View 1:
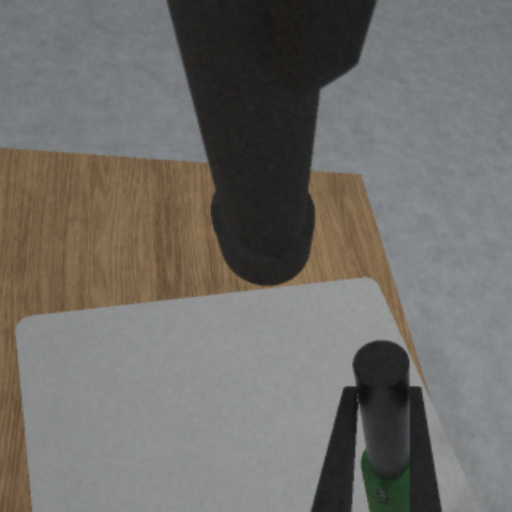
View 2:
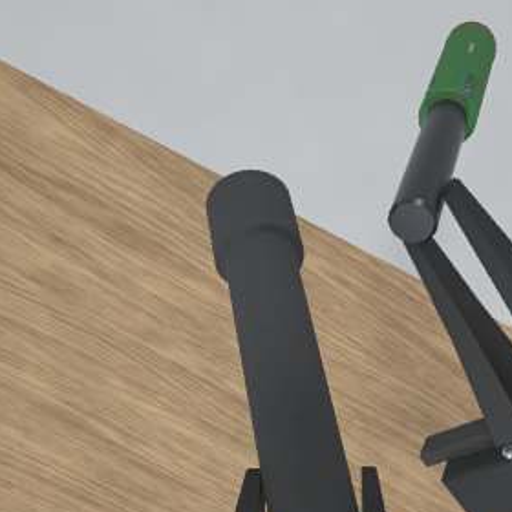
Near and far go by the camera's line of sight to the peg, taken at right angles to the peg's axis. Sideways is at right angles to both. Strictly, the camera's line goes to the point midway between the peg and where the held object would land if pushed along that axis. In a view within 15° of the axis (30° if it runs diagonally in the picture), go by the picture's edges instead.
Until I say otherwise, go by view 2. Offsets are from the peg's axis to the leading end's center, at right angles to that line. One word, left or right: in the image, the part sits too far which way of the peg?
left
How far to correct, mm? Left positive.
-38 mm
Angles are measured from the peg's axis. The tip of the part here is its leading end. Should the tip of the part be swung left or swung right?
It should be swung right.
